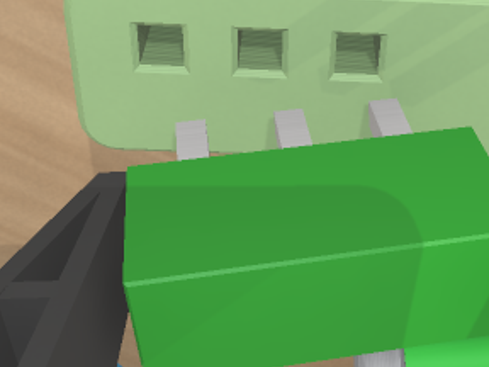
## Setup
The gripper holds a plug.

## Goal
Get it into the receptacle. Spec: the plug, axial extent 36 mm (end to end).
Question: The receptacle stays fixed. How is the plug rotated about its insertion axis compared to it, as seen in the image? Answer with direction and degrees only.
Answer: counterclockwise 5 degrees
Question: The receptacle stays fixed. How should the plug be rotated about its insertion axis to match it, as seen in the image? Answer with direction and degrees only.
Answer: clockwise 5 degrees
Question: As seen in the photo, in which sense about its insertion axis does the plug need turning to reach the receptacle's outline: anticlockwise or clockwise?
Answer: clockwise
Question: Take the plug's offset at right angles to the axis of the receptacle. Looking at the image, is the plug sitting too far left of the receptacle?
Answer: No
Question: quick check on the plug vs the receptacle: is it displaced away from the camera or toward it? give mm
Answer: away from the camera, 7.7 mm
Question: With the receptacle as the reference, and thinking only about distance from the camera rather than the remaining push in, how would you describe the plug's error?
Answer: Further from the camera than the target
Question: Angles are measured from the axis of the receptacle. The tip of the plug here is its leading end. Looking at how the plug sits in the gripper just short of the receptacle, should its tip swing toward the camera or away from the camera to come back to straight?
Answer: Its tip should swing 4° toward the camera.
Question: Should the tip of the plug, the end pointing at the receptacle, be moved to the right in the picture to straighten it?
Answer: Yes
